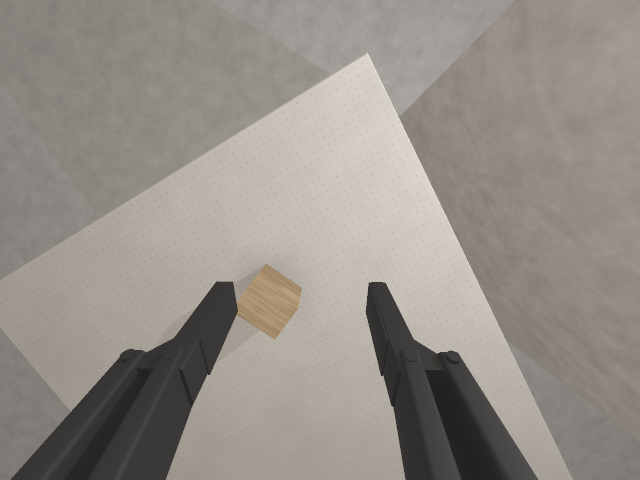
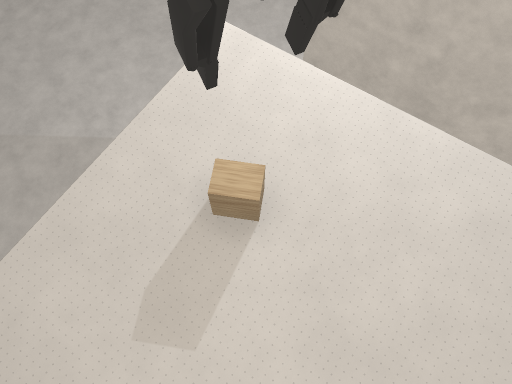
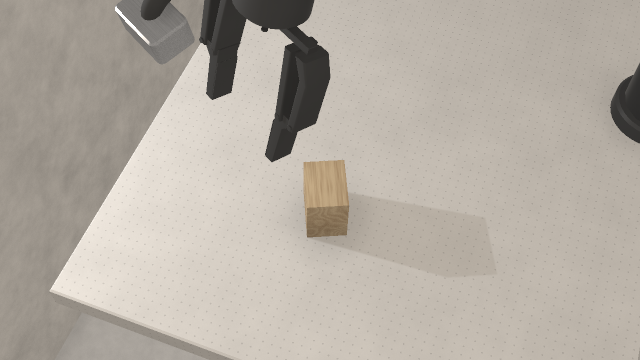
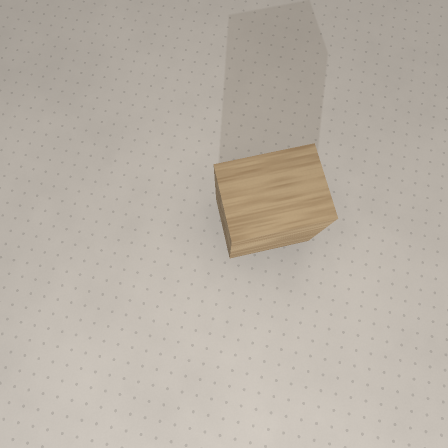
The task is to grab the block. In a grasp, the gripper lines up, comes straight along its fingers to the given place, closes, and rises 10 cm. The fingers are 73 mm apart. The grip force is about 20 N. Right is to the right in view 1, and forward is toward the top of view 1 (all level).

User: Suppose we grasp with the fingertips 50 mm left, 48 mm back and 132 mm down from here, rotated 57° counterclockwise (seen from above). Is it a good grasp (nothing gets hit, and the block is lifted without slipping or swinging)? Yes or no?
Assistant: Yes
